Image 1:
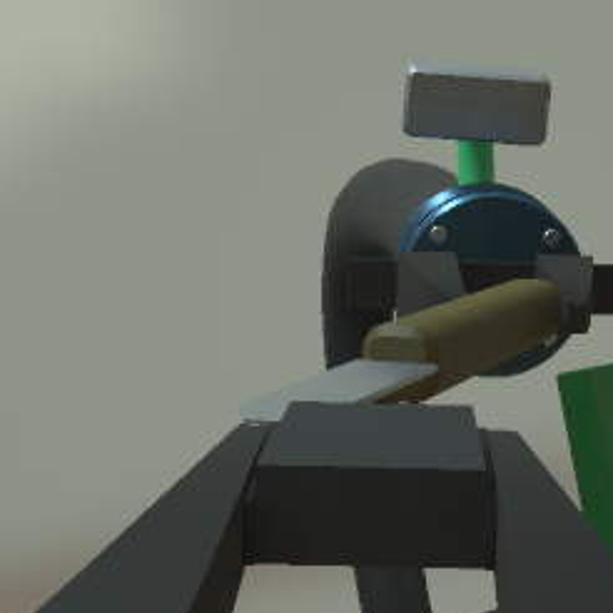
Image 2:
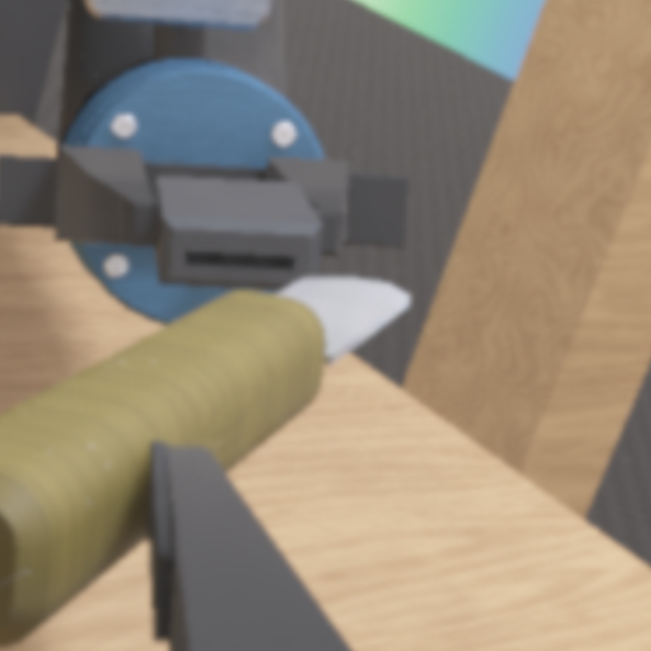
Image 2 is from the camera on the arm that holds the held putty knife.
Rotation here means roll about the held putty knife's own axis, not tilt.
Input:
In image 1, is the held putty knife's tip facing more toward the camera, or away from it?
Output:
toward
